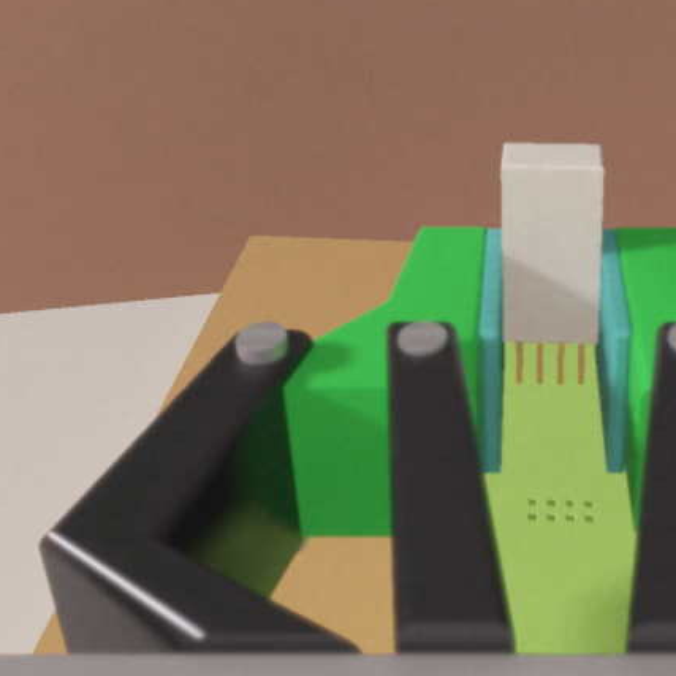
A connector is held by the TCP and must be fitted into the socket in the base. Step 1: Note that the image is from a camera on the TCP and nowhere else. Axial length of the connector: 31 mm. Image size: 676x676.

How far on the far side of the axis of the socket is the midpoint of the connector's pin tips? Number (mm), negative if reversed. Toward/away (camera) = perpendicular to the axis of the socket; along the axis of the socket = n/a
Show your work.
Bottom at (550, 375), socket at (561, 509)
Gap along the axis ≈ 23.2 mm
Pushed straight in, it lands at (541, 515)
Its miss has a component of 8.0 px toward the camera
Scale that way ≈ 5.8 px/mm
Offset = 8.0 / 5.8 = 1.4 mm
Answer: -1.4

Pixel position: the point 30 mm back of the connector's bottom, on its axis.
(552, 158)

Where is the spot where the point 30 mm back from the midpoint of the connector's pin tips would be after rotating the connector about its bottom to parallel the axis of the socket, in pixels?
(563, 159)

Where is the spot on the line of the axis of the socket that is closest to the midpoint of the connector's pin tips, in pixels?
(571, 370)

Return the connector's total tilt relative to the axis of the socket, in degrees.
2 deg
